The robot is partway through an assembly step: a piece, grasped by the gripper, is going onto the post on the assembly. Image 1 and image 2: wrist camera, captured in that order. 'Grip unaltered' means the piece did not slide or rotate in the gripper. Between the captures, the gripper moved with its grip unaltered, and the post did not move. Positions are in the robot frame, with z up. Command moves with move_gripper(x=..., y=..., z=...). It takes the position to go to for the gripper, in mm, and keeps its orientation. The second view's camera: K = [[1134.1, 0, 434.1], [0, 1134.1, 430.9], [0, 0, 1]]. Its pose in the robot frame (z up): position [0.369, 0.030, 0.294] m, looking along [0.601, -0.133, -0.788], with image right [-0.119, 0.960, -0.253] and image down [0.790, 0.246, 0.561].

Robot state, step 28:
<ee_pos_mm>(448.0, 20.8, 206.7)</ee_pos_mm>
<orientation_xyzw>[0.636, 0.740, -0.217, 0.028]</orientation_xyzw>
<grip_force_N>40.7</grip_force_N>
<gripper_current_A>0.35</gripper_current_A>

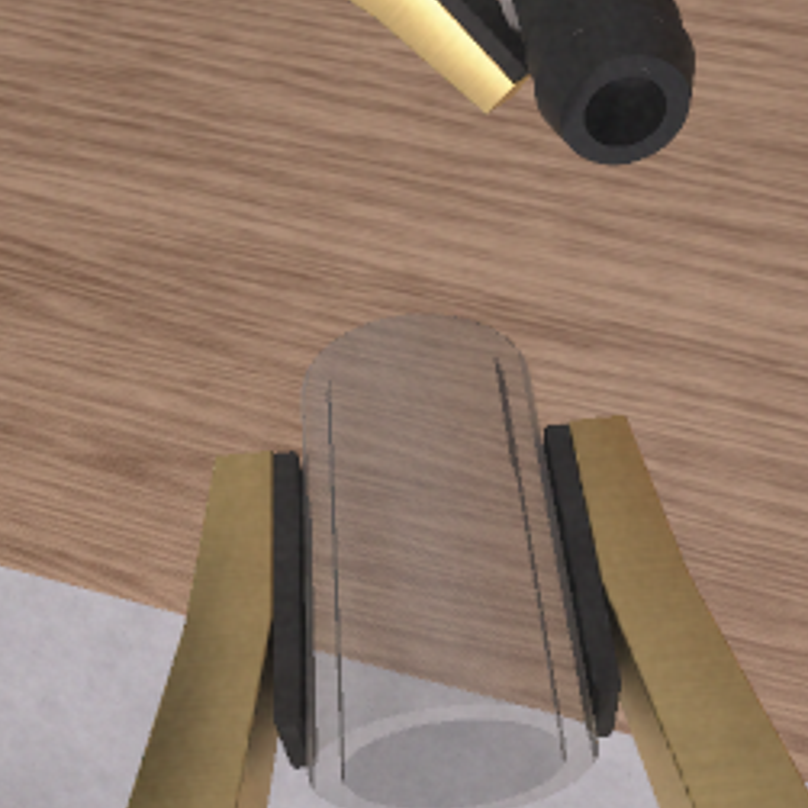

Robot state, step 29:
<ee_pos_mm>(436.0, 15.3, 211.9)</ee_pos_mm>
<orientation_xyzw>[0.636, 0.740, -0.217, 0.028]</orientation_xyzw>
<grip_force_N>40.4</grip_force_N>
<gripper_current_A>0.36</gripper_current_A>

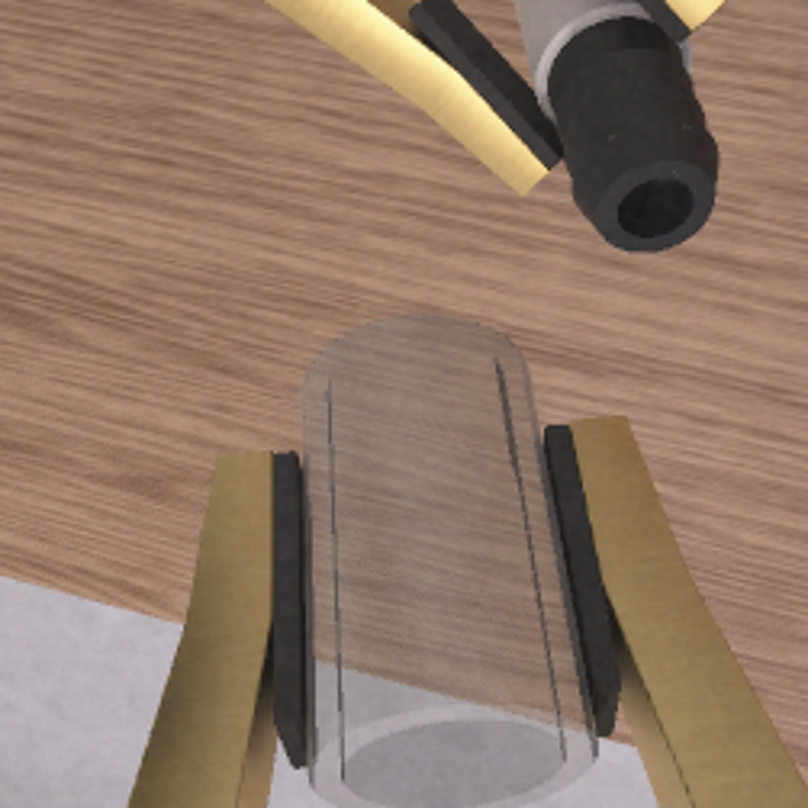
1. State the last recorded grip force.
40.4 N

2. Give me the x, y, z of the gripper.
(436.0, 15.3, 211.9)

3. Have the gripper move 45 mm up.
move_gripper(x=436.0, y=15.3, z=256.9)
